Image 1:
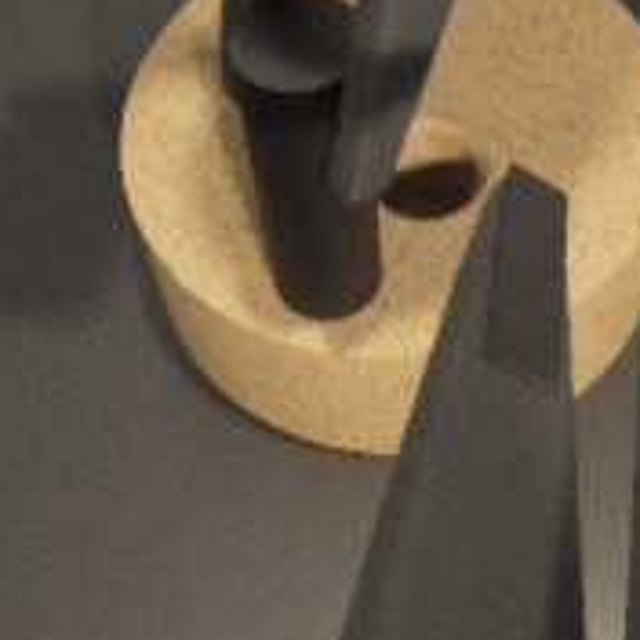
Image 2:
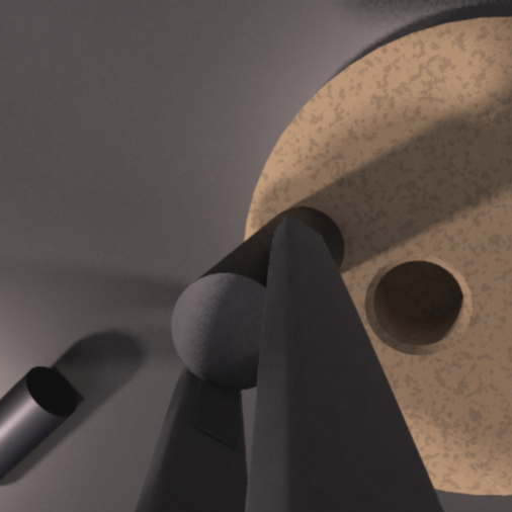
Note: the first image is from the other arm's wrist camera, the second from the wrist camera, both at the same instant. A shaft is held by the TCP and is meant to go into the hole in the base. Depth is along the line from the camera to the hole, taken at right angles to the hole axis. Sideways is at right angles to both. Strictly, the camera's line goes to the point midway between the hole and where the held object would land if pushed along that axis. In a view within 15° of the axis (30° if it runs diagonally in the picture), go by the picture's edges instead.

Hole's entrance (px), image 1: (424, 168)
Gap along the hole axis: 2 mm
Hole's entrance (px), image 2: (417, 305)
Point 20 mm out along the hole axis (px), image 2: (413, 330)
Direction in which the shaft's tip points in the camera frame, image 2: [0.26, -0.29, 0.92]
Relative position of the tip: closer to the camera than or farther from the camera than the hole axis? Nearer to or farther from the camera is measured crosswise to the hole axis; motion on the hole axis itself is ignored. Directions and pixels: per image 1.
Closer
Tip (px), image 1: (327, 273)
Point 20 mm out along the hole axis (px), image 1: (422, 106)
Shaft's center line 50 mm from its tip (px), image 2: (254, 304)
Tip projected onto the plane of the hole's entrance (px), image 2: (304, 246)
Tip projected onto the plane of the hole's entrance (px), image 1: (328, 278)
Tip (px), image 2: (302, 248)
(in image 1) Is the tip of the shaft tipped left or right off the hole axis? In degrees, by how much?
Left, 1°
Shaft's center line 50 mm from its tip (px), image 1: (305, 108)
